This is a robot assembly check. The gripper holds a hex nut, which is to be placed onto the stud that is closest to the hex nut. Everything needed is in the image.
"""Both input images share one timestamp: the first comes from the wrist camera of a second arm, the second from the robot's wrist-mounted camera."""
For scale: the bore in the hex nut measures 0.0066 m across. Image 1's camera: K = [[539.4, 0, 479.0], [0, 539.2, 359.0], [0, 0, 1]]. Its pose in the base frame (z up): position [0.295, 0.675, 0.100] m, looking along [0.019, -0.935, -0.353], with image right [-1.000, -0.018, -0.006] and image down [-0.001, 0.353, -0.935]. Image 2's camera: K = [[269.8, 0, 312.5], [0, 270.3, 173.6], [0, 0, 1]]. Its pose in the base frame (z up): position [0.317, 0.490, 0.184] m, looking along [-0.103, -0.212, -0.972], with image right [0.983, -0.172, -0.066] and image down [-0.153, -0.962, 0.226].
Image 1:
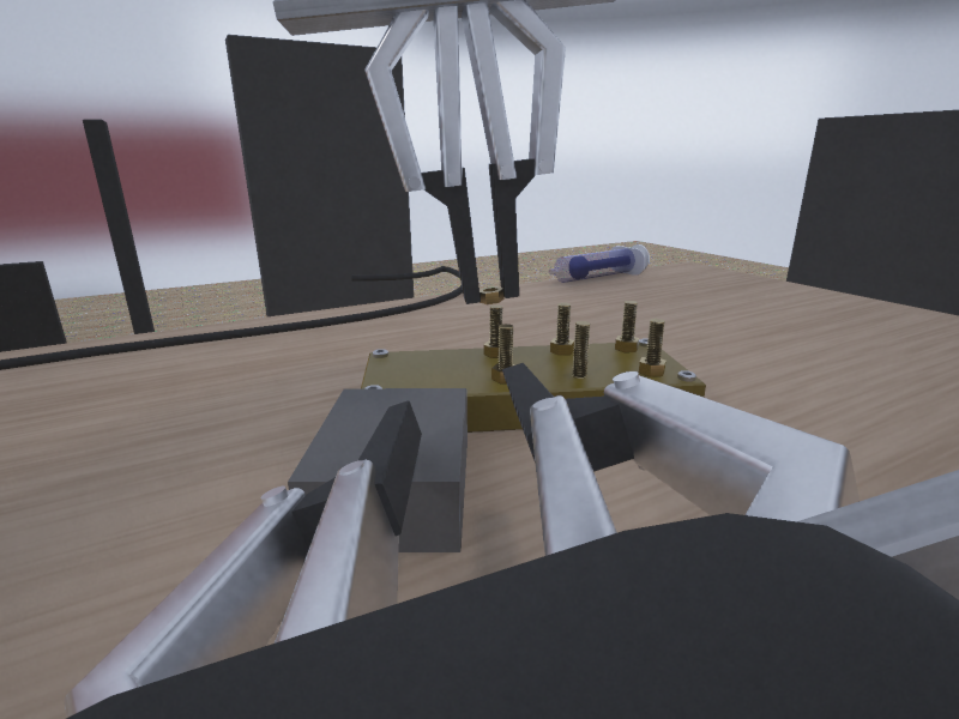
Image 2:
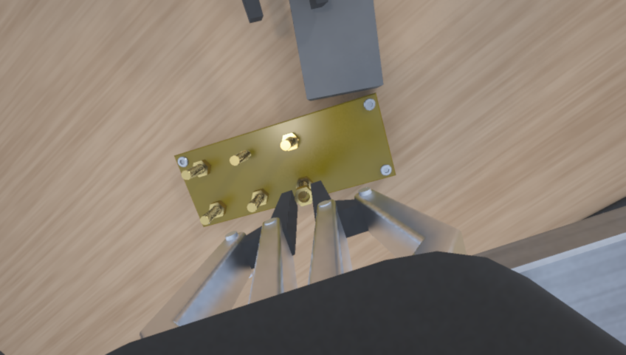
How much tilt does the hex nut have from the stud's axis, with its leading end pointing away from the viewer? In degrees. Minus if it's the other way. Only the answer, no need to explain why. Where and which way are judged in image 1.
1

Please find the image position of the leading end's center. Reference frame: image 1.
(491, 301)

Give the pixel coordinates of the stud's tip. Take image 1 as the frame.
(496, 306)

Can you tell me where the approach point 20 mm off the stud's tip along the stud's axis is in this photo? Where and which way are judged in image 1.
(496, 260)

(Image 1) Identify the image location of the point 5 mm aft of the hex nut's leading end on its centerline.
(490, 290)

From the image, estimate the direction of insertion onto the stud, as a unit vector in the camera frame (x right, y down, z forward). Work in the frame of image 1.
[0.01, 0.94, 0.35]

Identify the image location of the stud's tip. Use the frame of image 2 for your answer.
(301, 194)

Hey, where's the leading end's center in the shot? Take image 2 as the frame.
(303, 194)

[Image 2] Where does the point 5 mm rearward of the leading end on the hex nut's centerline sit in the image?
(303, 196)

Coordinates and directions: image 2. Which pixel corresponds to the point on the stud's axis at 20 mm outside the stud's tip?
(296, 206)

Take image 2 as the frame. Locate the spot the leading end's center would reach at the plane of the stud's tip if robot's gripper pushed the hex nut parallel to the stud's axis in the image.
(304, 193)

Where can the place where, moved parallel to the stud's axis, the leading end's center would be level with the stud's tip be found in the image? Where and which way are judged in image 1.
(491, 306)
